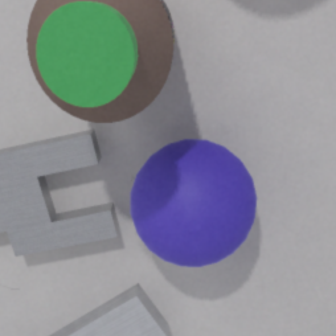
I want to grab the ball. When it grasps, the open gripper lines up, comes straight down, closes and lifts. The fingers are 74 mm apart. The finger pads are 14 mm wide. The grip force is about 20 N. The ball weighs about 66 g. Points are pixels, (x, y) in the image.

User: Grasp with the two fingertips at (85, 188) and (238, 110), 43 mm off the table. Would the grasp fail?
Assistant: Yes
